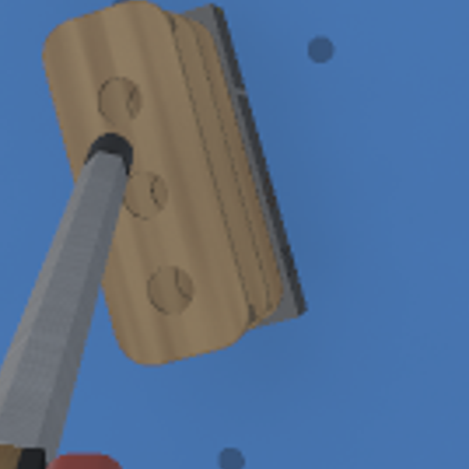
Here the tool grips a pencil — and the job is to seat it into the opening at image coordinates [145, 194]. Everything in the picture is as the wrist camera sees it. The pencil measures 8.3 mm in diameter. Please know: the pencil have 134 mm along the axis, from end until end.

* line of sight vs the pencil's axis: 16°

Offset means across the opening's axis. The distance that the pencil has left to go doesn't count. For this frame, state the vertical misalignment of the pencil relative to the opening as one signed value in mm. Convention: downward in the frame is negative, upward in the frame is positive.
+8.2 mm

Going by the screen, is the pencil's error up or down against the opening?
The error is up on the screen.

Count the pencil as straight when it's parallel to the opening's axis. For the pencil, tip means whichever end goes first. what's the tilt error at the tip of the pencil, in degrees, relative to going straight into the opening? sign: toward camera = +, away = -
-11°

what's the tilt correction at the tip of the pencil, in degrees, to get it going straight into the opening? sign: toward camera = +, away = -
+11°
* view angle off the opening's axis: 16°
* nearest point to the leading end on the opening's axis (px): (139, 195)
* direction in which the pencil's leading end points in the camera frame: [0.00, -0.21, 0.98]
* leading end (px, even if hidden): (111, 153)
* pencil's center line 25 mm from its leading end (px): (98, 192)
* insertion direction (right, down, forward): [0.22, 0.04, 0.97]
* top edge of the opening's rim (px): (143, 171)
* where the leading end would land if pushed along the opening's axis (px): (117, 153)

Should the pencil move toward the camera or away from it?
toward

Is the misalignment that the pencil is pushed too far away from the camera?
Yes

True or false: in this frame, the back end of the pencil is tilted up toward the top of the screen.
False
